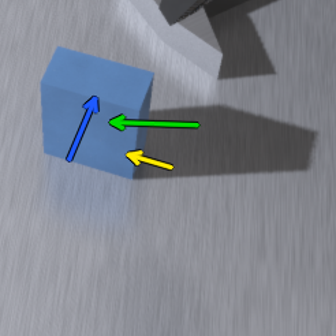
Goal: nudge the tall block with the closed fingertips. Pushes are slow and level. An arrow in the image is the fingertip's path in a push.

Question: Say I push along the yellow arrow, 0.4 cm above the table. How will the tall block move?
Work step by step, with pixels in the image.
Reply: The push goes from [171, 167] to [128, 154].
In the image, it goes mostly left.
The center of mass is at [95, 115]. Projected to the push's height, it's at [94, 144].
The push's line passes through the center of mass.
Pushing left, through the center of mass, slides it with almost no turn.
Answer: It slides along with almost no turn.
